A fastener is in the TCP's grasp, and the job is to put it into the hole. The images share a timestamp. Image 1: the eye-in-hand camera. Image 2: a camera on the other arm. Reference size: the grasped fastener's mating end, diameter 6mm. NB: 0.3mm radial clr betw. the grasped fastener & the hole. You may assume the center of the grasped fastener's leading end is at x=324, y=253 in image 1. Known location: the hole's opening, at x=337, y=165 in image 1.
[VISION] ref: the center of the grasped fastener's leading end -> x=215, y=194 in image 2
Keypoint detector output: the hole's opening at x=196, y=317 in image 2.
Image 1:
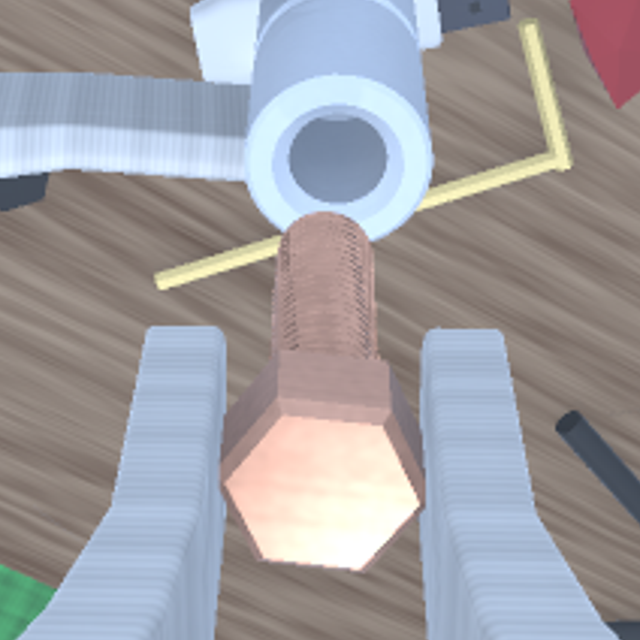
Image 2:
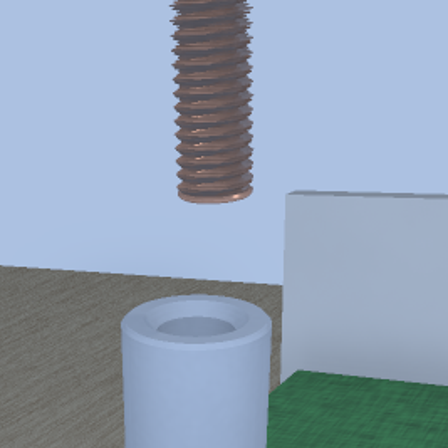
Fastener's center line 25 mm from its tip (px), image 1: x=322, y=465
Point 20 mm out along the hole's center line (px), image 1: x=338, y=311
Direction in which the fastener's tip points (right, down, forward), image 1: [0.06, -0.46, 0.89]
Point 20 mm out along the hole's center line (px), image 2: x=197, y=54
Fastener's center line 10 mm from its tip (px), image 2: x=212, y=53
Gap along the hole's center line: 10.1 mm
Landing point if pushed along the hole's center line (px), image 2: x=213, y=320
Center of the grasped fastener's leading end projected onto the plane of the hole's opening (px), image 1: x=325, y=184
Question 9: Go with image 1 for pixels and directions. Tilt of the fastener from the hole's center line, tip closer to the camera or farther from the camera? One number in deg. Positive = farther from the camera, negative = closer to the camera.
+2.2
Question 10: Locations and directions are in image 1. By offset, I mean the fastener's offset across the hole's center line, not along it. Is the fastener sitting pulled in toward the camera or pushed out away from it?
Pushed out away from the camera, 1.3 mm.
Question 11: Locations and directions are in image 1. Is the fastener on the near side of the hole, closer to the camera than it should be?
No
